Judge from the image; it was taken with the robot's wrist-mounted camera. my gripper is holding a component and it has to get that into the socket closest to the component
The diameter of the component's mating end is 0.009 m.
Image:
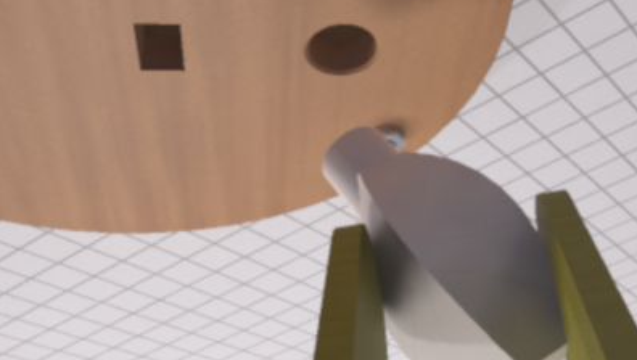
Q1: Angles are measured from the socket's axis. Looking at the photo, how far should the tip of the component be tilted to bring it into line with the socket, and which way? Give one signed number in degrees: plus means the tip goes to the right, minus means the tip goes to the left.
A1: 28.5°

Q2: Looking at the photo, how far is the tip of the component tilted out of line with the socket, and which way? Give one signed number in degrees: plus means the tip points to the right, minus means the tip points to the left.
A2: -28.5°

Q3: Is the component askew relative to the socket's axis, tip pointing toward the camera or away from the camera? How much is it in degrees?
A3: Away, 4.5°

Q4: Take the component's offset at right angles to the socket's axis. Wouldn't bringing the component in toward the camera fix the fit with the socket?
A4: Yes

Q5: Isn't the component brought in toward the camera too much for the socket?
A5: No
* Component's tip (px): (351, 152)
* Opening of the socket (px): (342, 50)
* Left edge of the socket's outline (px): (307, 53)
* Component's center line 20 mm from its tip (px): (443, 262)
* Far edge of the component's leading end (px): (354, 172)
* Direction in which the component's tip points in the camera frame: [-0.60, -0.58, 0.55]
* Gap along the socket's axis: 16 mm
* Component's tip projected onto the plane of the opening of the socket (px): (343, 57)
